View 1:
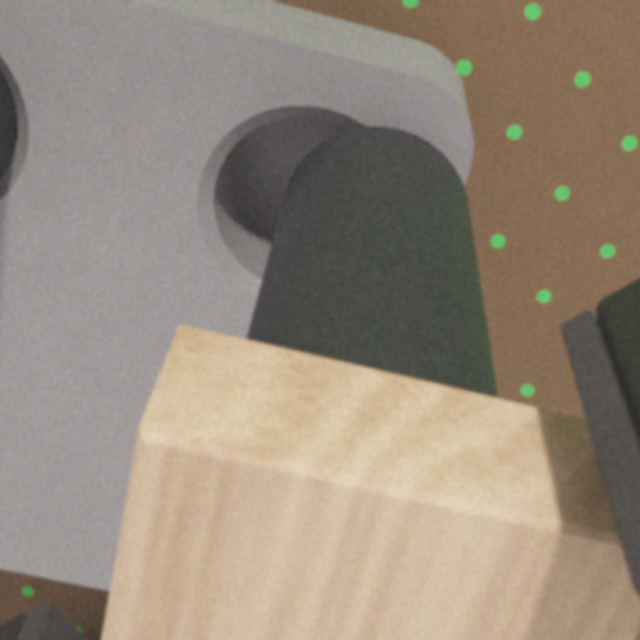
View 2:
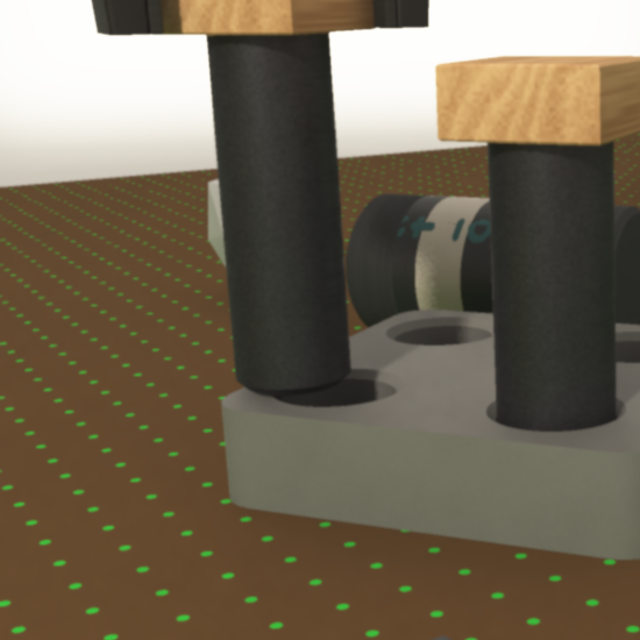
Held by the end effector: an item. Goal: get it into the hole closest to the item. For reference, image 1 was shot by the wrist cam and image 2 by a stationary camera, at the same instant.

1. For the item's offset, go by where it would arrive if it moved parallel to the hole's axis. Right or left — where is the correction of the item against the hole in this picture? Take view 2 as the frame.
Right
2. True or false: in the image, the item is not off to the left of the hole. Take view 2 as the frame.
False
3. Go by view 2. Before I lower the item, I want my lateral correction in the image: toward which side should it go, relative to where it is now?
The right.
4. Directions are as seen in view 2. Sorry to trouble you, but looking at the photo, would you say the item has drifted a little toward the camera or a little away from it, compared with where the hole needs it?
away
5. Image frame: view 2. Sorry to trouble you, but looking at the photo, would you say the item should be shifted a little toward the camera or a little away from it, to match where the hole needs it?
toward
